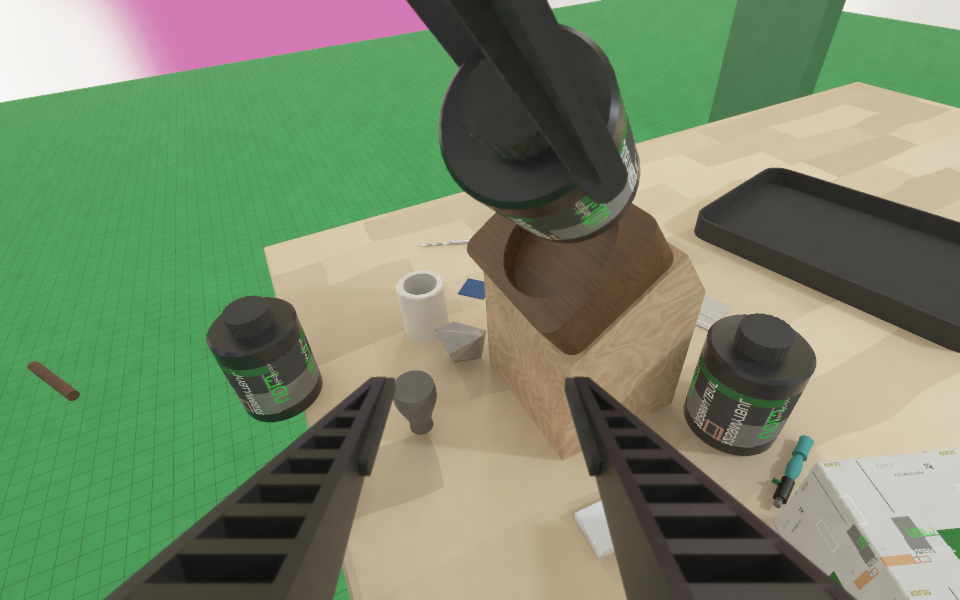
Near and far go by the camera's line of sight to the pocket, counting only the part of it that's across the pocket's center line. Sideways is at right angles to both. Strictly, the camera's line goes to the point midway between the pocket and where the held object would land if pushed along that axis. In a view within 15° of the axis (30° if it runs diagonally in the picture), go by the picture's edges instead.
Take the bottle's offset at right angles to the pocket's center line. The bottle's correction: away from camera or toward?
Away from the camera.

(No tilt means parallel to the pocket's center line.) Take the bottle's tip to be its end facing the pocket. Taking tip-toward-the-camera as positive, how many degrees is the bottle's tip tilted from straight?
-27 degrees

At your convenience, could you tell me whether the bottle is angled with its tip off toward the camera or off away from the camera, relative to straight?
Away

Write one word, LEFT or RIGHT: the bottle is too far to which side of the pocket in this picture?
RIGHT
